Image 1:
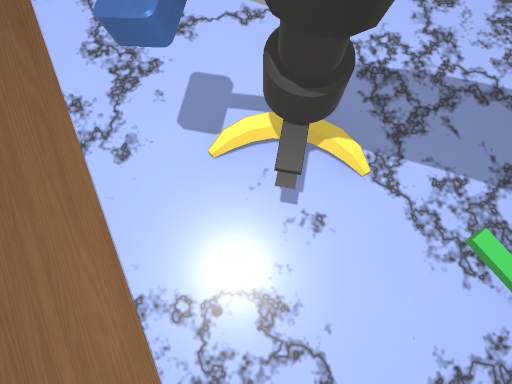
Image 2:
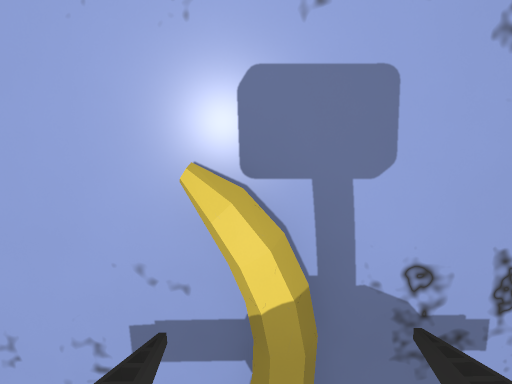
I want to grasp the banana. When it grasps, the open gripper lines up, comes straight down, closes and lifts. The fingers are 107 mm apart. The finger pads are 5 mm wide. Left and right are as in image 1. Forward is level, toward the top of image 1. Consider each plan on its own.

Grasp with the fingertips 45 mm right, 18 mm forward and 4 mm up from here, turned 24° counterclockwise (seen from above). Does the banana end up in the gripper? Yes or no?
No

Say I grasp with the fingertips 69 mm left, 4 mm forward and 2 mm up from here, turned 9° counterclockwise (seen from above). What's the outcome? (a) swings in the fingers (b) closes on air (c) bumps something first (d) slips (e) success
d

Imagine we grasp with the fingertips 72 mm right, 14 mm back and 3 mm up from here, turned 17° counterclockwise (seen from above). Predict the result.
The fingers miss it, and close on air.

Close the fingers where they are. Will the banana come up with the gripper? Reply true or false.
true

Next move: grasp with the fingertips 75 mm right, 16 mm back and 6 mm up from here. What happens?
The fingers miss it, and close on air.

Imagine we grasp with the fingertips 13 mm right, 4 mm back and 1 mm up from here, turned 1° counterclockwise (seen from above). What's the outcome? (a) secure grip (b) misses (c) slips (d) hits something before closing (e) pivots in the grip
a

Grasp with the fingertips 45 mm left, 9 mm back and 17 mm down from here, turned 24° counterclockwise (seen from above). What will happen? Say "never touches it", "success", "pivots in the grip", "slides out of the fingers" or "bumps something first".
bumps something first

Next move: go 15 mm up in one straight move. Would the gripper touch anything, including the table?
No

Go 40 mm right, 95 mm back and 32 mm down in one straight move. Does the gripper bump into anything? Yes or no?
Yes
